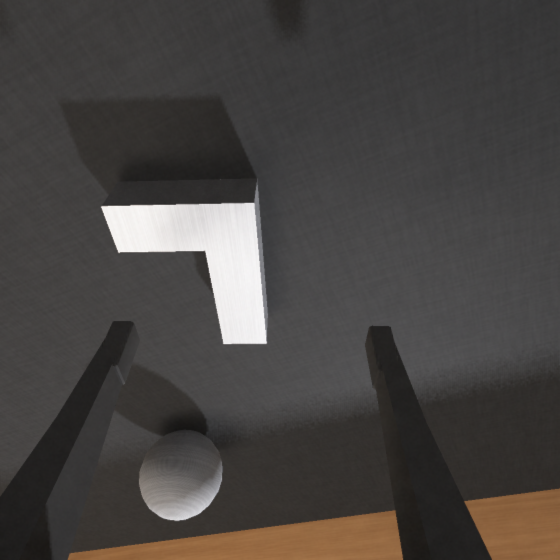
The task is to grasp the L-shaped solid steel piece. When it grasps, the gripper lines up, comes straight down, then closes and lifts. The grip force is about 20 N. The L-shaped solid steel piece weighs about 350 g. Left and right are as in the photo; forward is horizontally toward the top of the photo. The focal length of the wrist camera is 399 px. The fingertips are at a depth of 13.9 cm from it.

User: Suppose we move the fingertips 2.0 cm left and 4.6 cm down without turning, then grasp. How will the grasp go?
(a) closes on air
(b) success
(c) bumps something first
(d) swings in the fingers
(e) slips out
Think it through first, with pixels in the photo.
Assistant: Open fingertips: (121, 252) and (304, 255)
Their height above the table: 0.7 cm
Way in: clear.
The fingers overlap it by 1.2 cm from their tips.
Width at the pads: 2.0 cm
Once gripped, the pads press on it head-on.
Weight: about 350 g
Center of mass: (216, 254), 0.8 cm horizontally from the middle of where it's gripped
The pads can hold that.
Answer: b

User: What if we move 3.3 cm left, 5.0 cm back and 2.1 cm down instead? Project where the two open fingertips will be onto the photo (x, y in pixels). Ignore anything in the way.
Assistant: (106, 367) and (275, 370)
